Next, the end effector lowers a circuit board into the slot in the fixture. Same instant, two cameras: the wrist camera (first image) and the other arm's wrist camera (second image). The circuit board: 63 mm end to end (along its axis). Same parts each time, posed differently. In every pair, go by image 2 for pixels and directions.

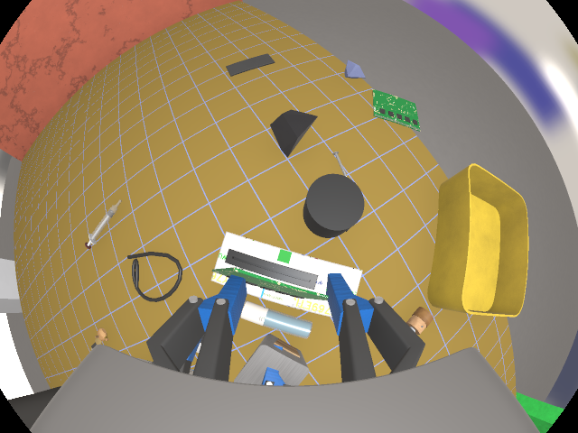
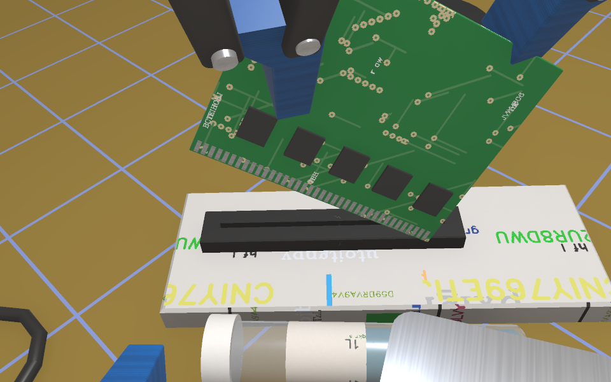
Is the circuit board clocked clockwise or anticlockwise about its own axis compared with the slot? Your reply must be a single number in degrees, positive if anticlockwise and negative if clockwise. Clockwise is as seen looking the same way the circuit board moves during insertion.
0
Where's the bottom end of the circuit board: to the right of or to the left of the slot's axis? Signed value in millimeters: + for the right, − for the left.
-5
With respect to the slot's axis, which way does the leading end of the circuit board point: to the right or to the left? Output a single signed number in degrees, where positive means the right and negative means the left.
-29
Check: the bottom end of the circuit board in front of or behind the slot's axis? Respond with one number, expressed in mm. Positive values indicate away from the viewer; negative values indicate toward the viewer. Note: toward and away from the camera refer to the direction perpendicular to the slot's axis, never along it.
-15
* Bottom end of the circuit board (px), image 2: (316, 197)
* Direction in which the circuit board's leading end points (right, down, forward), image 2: [-0.44, 0.75, 0.50]

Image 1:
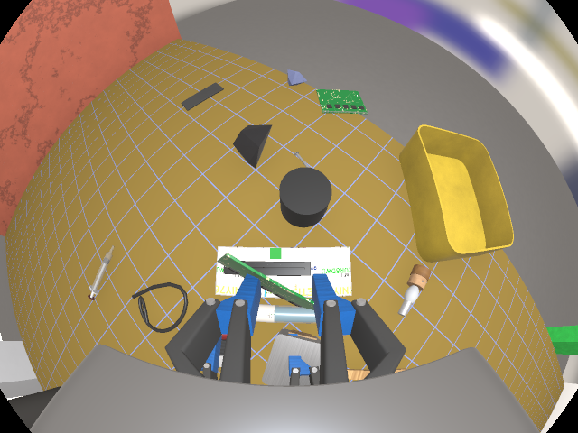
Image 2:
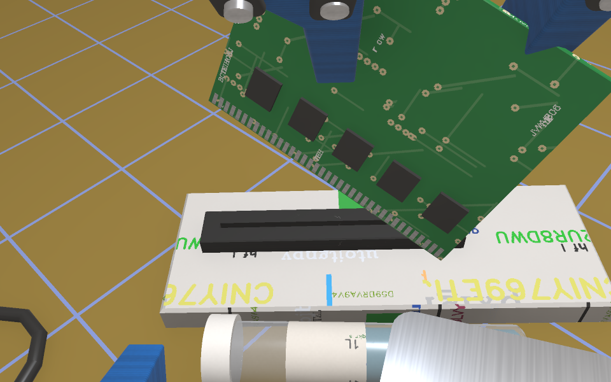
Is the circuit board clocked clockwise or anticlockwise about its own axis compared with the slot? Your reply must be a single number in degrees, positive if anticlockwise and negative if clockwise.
-27
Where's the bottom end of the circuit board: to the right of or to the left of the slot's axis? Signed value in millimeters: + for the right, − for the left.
-2
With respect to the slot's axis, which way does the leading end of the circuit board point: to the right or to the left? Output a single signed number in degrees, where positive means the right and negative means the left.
-24
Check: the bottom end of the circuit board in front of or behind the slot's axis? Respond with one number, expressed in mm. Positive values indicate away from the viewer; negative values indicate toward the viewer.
-17
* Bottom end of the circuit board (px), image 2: (323, 178)
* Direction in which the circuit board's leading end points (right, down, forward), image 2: [-0.36, 0.62, 0.69]

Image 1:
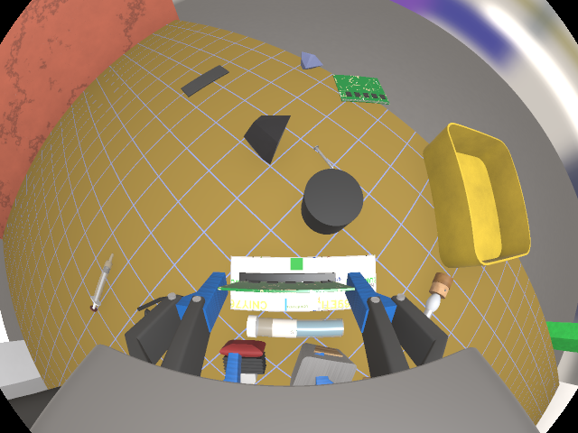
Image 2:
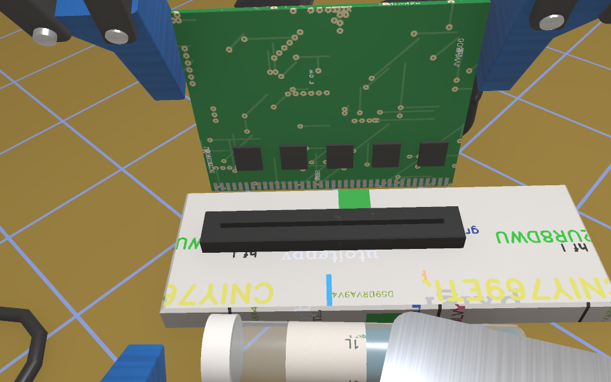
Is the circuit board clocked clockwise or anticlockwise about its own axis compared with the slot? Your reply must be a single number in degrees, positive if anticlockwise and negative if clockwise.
0
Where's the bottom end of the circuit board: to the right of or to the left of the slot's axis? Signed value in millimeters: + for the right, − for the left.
0
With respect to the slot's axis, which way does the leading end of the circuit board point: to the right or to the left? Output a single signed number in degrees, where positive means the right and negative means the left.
0
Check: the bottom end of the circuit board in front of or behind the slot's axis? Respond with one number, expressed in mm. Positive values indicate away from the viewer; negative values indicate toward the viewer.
0
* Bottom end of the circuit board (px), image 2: (330, 187)
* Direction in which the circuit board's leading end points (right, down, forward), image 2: [0.04, 0.70, 0.71]

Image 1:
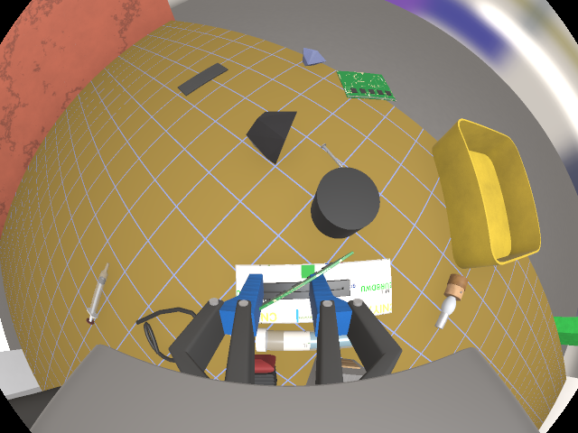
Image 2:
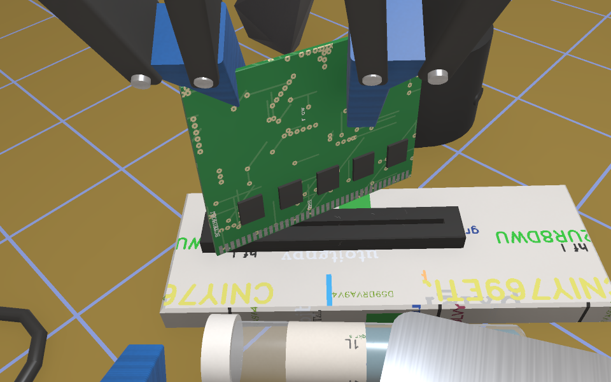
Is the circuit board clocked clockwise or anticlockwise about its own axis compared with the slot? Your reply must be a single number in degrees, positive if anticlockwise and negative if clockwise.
29
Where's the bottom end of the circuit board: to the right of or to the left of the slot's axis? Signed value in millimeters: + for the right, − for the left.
-4
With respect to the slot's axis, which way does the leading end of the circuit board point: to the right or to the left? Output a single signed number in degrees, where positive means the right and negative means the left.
0
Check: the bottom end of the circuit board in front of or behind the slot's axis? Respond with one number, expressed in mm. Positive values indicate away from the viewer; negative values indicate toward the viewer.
3
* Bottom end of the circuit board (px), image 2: (319, 212)
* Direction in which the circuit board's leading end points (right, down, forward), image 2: [0.04, 0.75, 0.66]

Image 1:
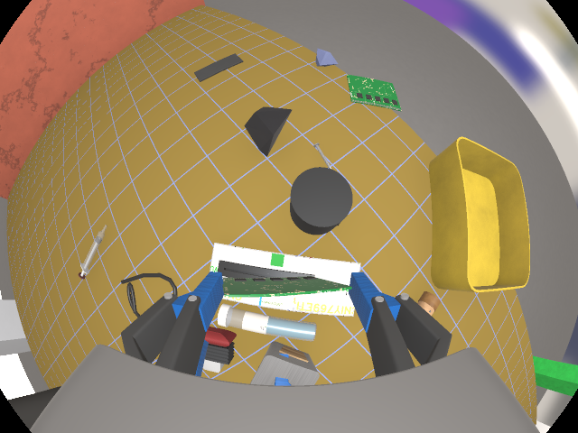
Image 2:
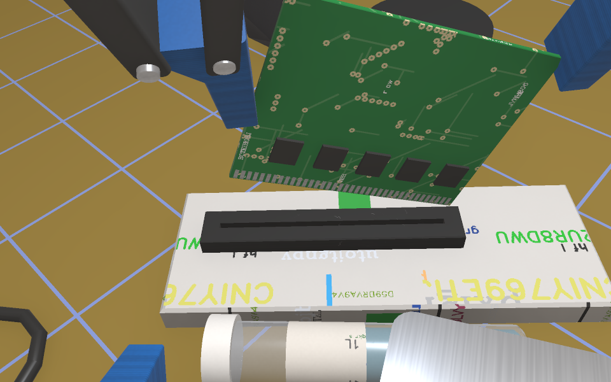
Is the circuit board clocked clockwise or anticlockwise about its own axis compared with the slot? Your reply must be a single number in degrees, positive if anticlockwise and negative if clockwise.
8
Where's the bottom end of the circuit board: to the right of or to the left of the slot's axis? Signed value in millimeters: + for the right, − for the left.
5
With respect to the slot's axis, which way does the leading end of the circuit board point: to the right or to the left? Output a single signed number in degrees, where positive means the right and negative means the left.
-20
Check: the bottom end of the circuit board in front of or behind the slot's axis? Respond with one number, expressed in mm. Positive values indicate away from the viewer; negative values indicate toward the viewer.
0
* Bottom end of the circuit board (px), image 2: (346, 191)
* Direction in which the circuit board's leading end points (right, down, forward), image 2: [-0.31, 0.65, 0.69]
